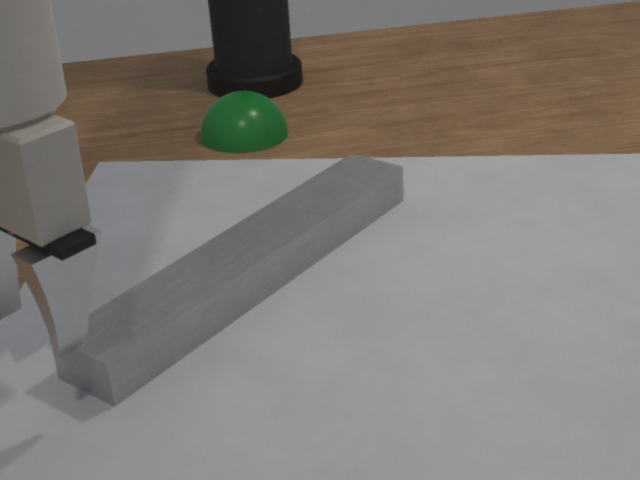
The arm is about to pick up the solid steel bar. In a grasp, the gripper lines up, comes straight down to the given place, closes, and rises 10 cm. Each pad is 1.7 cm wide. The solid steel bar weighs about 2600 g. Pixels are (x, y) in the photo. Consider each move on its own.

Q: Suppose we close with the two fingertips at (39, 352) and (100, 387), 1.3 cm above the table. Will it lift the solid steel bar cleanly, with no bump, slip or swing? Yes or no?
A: No

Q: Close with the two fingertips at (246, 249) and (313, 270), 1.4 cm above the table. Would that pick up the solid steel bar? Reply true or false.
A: false
